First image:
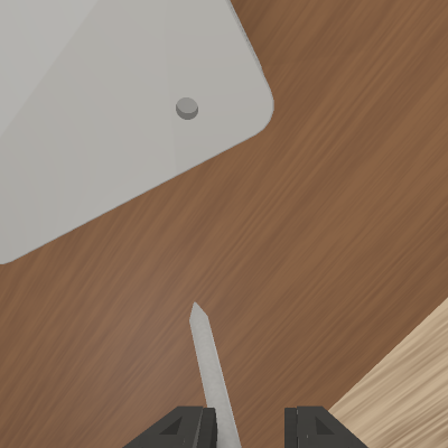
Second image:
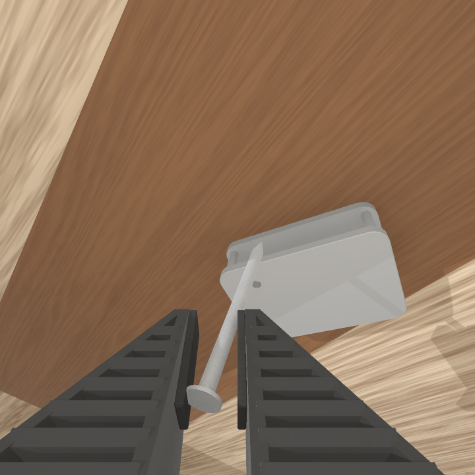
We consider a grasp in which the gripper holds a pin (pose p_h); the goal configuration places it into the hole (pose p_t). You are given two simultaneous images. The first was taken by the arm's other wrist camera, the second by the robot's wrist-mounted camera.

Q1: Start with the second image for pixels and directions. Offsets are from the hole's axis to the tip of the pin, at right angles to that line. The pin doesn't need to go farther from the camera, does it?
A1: Yes, it does.
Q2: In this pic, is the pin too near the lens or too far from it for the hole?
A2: Too near
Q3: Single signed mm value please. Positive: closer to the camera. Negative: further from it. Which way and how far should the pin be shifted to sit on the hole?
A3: -40.9
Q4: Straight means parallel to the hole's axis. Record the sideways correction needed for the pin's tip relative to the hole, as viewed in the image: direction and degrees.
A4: Left, 8°
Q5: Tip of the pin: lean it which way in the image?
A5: Left
